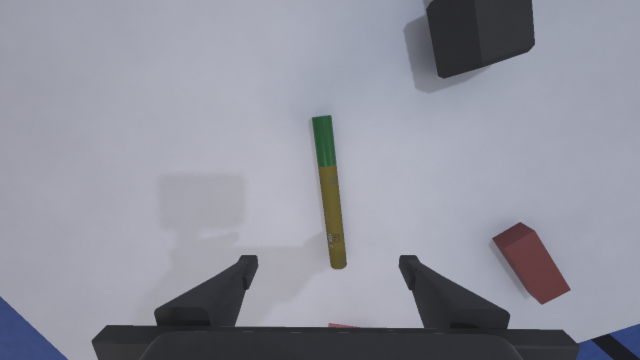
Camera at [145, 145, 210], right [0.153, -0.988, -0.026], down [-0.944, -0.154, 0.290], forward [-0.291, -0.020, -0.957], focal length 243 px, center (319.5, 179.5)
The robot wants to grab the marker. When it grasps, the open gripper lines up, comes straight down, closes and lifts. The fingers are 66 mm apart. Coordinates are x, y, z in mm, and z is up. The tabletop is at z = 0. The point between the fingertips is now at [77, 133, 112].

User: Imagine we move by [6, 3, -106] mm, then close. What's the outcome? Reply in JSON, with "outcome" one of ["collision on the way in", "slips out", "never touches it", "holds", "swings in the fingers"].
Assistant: {"outcome": "holds"}

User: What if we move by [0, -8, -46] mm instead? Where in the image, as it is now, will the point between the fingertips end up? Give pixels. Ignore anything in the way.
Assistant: [340, 220]

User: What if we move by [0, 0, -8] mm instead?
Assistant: [327, 251]

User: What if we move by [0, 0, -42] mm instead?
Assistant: [327, 220]
